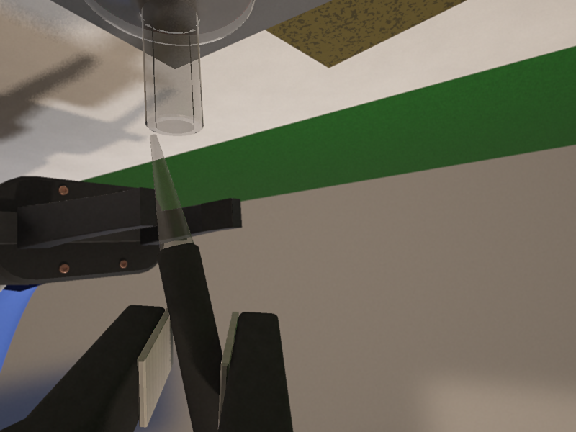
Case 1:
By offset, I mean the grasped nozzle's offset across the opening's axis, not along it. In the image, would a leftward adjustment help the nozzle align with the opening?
No

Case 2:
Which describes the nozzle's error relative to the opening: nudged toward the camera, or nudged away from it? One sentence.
It's nudged away from the camera.

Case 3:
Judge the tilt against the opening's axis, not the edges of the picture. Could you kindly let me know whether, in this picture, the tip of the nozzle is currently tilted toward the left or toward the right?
The tip is tilted toward the left.

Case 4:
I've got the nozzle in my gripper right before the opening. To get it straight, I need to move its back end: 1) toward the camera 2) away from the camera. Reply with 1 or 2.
2

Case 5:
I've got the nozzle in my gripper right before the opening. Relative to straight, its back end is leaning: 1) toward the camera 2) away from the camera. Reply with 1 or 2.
1

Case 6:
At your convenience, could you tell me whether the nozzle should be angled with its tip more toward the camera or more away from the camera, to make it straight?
Toward
